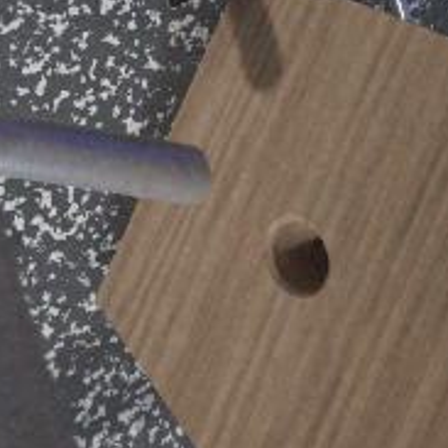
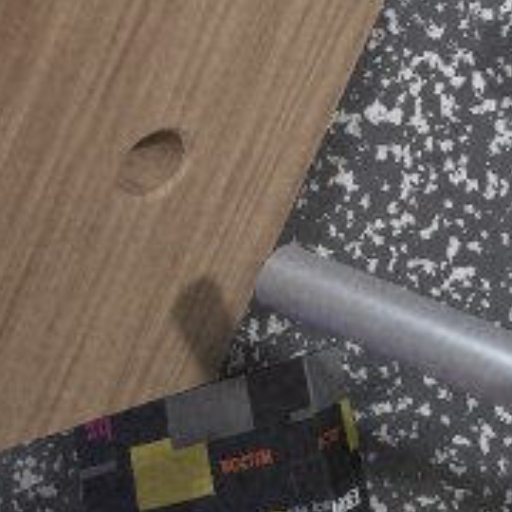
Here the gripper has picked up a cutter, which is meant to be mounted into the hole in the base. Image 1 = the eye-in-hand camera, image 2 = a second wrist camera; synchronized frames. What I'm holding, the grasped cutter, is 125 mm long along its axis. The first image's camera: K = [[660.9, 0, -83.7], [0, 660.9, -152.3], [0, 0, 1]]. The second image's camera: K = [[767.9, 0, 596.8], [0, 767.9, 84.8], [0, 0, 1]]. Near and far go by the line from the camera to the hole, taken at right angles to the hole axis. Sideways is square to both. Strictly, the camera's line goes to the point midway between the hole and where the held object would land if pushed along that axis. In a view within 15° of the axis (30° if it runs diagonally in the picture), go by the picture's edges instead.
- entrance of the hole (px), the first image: (295, 254)
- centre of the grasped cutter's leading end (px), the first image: (195, 174)
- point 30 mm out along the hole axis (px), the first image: (193, 224)
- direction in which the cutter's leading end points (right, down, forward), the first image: [0.92, 0.27, 0.27]
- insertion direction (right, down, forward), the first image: [0.87, 0.39, 0.30]
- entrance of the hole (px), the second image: (157, 165)
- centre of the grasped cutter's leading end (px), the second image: (273, 272)
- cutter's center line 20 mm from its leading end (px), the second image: (365, 310)
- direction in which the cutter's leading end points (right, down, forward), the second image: [-0.92, -0.27, 0.27]
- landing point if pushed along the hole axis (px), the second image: (162, 203)
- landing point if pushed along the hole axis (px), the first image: (290, 206)
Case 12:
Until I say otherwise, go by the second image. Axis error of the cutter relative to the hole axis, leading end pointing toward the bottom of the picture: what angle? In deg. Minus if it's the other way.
7
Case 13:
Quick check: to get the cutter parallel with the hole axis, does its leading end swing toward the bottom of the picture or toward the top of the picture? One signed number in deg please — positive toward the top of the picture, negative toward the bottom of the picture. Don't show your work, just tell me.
7
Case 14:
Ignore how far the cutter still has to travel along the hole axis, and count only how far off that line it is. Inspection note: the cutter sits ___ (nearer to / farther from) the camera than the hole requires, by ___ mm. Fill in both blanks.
Farther from, 8.0 mm
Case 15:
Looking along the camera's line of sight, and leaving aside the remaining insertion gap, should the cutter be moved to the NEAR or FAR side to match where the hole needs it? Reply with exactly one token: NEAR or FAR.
NEAR
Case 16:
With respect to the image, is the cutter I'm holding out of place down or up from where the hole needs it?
down
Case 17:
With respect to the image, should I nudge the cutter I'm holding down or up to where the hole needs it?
up
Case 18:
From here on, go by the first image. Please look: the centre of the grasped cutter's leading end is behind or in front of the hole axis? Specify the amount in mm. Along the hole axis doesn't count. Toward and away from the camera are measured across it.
1.9 mm behind
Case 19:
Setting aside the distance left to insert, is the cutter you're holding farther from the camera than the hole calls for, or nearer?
Farther
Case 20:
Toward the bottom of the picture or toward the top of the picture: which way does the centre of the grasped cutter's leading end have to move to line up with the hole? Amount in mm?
9.4 mm down
